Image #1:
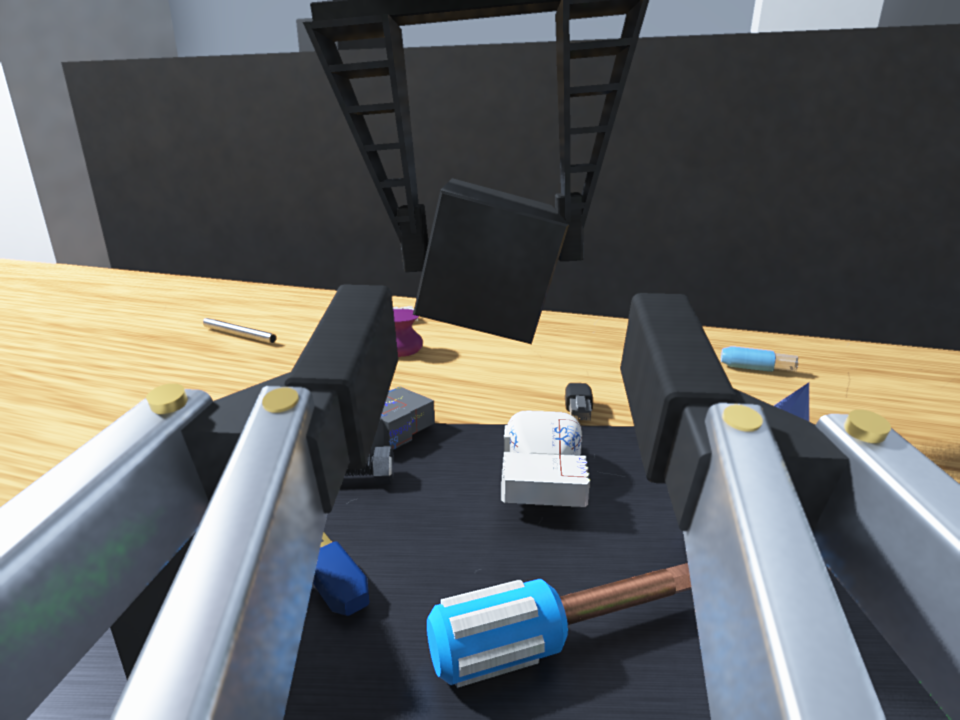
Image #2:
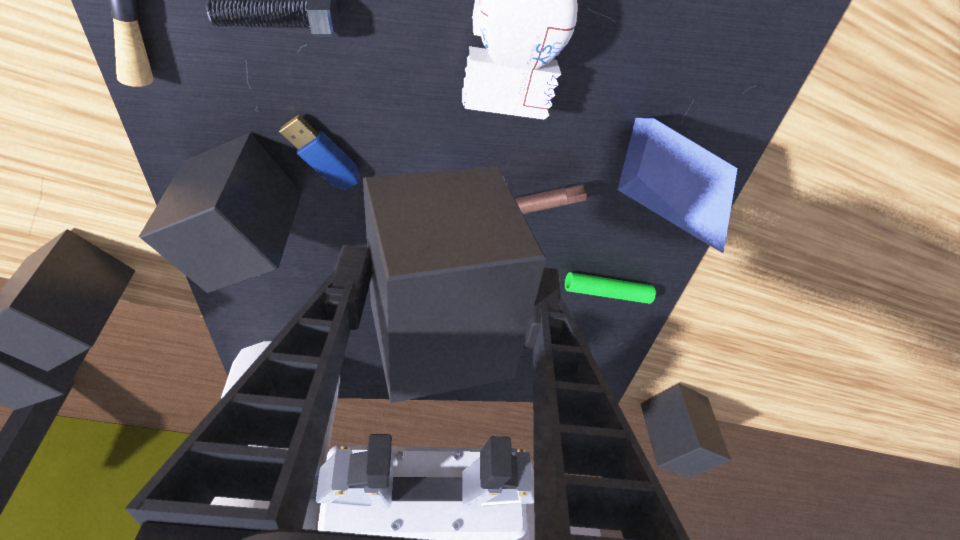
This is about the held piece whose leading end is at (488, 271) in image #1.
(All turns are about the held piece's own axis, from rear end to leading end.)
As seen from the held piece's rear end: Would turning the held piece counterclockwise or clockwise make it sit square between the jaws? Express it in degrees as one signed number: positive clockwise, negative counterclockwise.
19
